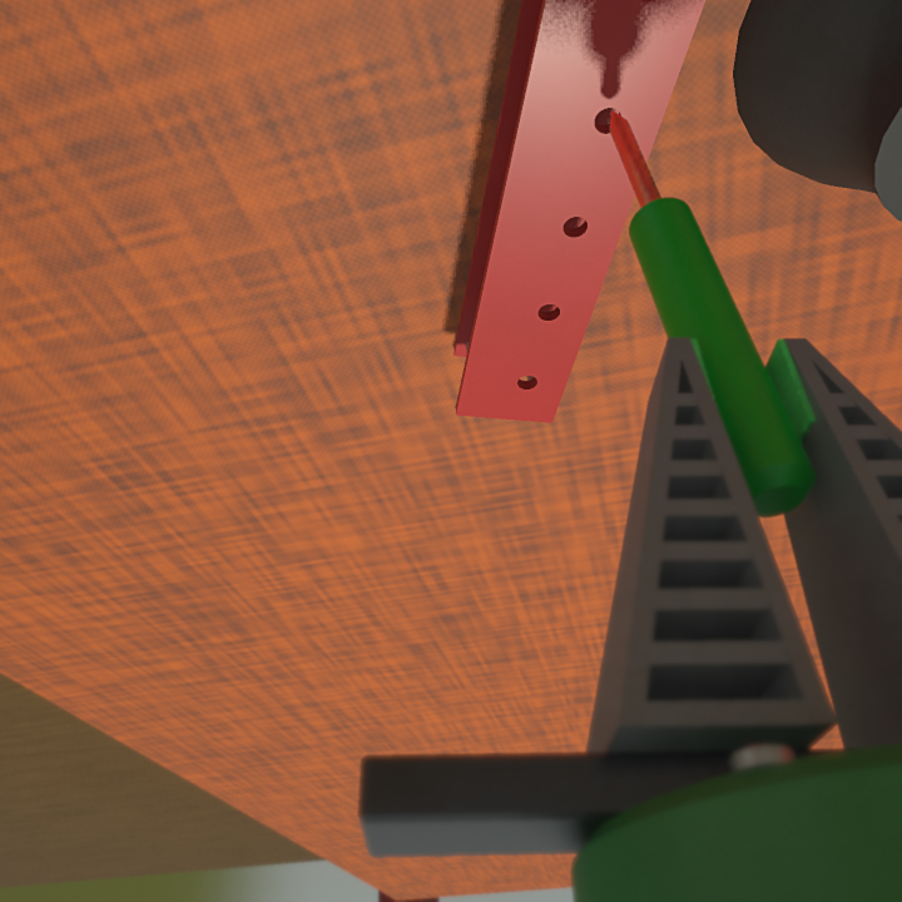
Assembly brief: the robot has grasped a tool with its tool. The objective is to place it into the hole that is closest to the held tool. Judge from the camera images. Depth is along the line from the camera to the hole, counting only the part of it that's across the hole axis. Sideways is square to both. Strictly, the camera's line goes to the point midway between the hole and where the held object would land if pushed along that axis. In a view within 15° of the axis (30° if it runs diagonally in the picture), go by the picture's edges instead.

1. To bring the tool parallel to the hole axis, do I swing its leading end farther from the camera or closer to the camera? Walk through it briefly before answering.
Leading end at (612,112)
50 mm back along its center line: (678,268)
If it were straight, that would be at (655,267)
The difference has a component of 7.9 px farther from the camera
At about 4.6 px/mm, that's 7.9 / 4.6 = 1.7 mm
Its back end leans asin(1.7 / 50) = 2° that way, so its leading end points closer to the camera
Final answer: Farther
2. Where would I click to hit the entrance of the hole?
(607,121)
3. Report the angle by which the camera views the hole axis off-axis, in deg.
31°
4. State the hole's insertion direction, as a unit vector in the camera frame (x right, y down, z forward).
[-0.02, -0.78, 0.63]
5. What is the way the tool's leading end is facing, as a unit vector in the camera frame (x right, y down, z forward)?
[-0.10, -0.78, 0.62]
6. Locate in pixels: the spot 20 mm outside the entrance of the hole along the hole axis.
(622,174)
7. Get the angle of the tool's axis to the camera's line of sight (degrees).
33°
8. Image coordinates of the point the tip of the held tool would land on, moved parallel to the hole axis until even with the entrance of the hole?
(610,103)
